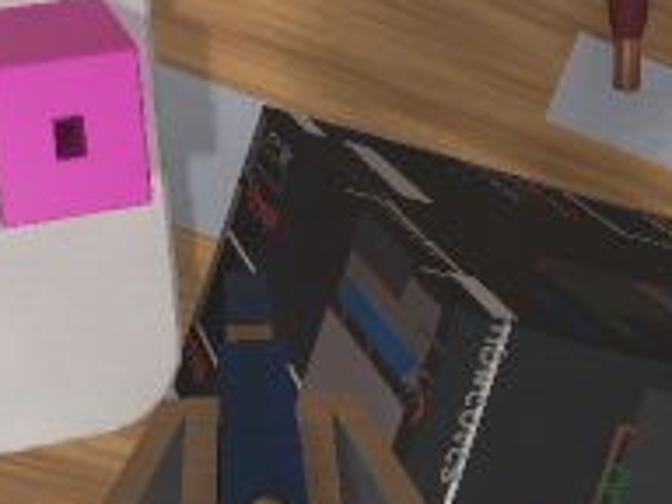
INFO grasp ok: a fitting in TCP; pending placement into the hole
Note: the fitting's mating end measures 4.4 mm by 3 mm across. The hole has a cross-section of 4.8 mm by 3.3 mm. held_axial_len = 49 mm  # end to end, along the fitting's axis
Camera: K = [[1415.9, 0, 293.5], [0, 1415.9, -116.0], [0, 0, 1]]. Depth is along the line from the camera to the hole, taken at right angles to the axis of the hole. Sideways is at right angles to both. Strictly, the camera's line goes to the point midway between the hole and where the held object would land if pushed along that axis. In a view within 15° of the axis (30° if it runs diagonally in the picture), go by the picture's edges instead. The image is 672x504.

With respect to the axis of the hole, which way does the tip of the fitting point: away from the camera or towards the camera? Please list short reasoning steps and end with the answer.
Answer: Tip at (245, 299)
20 mm back along its center line: (255, 427)
If it were straight, that would be at (320, 425)
The difference has a component of 28.0 px towards the camera
At about 15.18 px/mm, that's 28.0 / 15.18 = 1.8 mm
Its rear end leans asin(1.8 / 20) = 5° that way, so its tip points away from the camera
=> away
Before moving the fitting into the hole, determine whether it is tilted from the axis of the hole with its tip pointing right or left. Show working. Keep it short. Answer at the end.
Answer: Tip at (245, 299)
20 mm back along its center line: (255, 427)
If it were straight, that would be at (320, 425)
The difference has a component of 59.3 px left
At about 16.93 px/mm, that's 59.3 / 16.93 = 3.5 mm
Its rear end leans asin(3.5 / 20) = 10° that way, so its tip points right
=> right
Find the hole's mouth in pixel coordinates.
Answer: (70, 137)
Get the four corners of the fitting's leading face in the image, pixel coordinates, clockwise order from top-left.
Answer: (224, 271), (264, 269), (266, 327), (226, 329)
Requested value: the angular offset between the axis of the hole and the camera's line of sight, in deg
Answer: 17
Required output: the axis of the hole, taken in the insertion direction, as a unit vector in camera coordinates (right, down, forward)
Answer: [-0.26, -0.10, 0.96]
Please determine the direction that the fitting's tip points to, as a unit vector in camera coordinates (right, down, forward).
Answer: [-0.06, -0.09, 0.99]
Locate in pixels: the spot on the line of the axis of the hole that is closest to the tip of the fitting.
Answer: (156, 353)
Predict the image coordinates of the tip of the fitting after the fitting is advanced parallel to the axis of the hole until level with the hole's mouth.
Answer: (129, 104)
